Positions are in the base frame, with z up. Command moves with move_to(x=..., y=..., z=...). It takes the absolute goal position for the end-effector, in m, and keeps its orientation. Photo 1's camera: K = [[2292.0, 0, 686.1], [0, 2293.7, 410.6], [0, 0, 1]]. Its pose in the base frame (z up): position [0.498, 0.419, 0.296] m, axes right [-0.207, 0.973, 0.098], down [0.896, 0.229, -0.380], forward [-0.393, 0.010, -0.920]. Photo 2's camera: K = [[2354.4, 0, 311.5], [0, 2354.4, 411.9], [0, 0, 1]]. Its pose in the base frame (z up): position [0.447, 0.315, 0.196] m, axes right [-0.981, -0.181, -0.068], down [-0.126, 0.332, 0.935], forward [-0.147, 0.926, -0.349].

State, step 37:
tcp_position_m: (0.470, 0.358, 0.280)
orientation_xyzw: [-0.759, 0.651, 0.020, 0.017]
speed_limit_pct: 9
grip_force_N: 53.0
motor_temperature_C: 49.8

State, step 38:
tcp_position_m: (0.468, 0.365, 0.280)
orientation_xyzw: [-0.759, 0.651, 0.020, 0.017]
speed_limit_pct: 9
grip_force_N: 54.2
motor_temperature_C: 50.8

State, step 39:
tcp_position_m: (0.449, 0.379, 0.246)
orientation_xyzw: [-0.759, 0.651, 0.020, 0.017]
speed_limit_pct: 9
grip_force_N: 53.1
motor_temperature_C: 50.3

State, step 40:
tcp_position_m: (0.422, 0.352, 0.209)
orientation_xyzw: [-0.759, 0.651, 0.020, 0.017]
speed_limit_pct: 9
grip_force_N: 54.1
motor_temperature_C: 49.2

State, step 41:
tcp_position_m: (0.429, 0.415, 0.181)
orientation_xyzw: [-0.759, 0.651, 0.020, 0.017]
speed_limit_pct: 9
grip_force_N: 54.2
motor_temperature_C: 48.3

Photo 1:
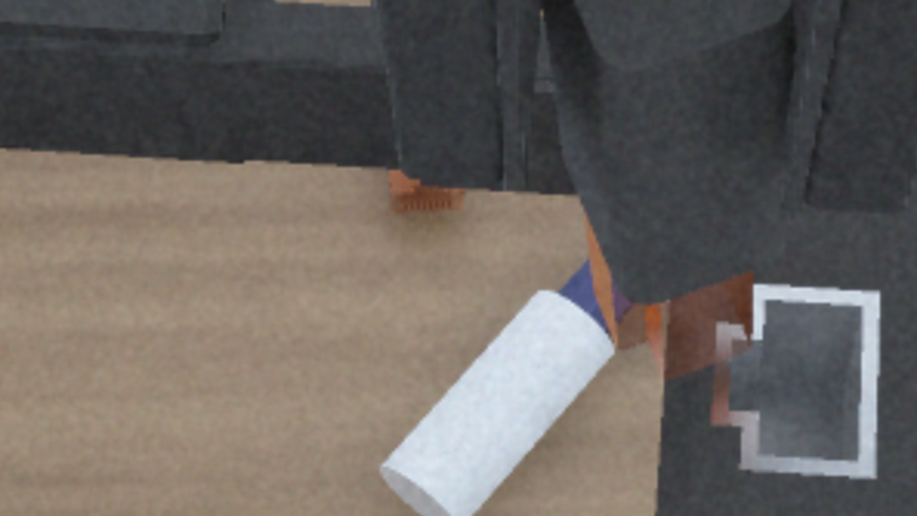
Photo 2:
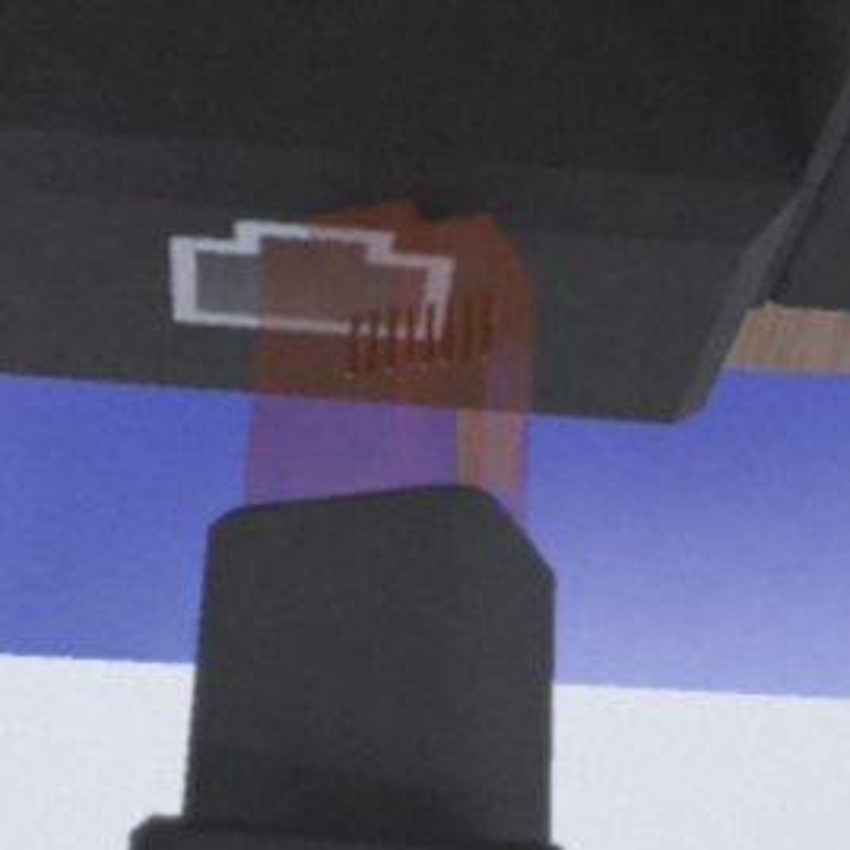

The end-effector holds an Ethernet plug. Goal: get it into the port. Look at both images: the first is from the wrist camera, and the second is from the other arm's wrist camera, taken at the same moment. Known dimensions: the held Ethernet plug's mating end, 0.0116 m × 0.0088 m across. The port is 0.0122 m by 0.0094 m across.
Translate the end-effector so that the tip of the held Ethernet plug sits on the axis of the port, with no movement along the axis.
move_to(x=0.432, y=0.425, z=0.182)
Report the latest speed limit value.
9%
